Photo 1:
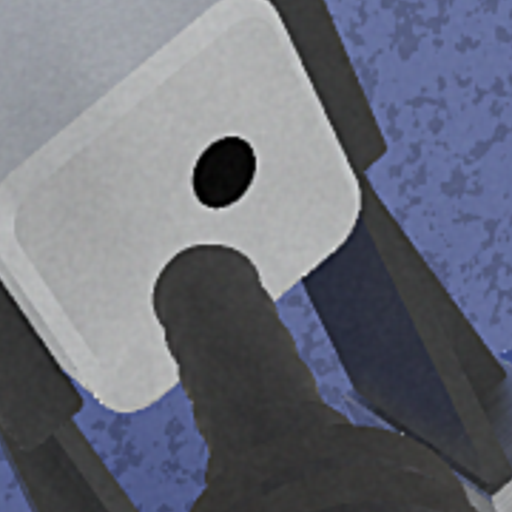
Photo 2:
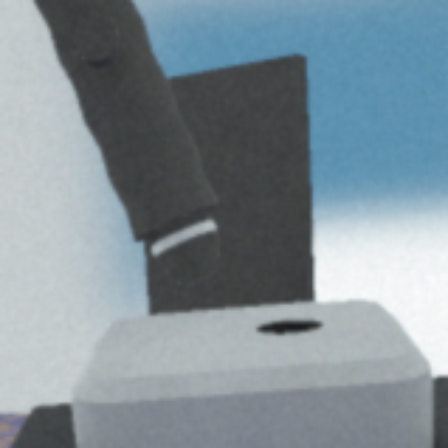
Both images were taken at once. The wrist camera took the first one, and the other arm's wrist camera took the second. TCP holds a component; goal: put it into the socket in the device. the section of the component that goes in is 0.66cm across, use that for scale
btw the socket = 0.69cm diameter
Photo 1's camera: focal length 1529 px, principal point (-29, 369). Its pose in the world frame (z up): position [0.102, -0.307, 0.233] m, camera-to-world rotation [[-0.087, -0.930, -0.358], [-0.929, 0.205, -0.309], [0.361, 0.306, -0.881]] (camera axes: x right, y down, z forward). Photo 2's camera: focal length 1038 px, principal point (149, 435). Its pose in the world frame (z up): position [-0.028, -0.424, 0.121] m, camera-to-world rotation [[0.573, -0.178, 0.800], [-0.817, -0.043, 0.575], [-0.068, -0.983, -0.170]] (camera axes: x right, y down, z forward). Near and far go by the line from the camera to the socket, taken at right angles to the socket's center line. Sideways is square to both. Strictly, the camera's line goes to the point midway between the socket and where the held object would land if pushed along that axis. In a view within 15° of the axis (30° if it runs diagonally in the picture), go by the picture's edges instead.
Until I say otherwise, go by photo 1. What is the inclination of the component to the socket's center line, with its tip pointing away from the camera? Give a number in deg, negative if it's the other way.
18
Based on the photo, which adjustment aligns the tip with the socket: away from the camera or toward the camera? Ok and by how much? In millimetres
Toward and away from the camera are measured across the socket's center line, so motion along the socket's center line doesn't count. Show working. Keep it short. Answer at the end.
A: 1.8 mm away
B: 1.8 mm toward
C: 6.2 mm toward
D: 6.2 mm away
Photo 1: tip at (194, 266), socket at (224, 172)
Photo 2: tip at (200, 279), socket at (289, 326)
Let g be the gap along the axis, d the offset away from photo 1's camera, and s the offset downward in photo 1
s ≈ 8.4 mm
In photo 1 it looks 1.9 mm out along the axis: 0.63 g + 0.77 d - 0.04 s = 1.9
In photo 2 it looks 5.3 mm out along the axis: 0.98 g - 0.2 d - 0.09 s = 5.3
Solving: g = 5.8 mm, d = -1.8 mm
=> A
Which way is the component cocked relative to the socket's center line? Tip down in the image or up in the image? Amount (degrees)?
Up, 12 deg
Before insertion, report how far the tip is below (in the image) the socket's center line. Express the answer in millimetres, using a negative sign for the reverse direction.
8.4
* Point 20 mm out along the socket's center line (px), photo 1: (362, 249)
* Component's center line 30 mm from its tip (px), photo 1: (270, 435)
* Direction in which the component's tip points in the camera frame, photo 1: [-0.05, -0.46, 0.89]
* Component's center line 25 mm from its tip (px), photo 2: (101, 43)
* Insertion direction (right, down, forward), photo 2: [0.10, 0.95, 0.31]
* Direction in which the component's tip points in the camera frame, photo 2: [0.39, 0.92, 0.06]
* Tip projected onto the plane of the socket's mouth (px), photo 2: (205, 336)
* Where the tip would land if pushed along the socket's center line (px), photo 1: (159, 243)
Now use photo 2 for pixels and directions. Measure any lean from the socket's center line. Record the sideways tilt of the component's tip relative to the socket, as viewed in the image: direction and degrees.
Right, 19°
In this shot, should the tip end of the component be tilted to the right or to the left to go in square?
It should be tilted to the left.
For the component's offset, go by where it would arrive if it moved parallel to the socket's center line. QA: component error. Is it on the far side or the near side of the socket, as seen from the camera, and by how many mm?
Near side, 1.5 mm
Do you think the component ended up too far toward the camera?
Yes
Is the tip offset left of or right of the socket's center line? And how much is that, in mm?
Left, 8.6 mm
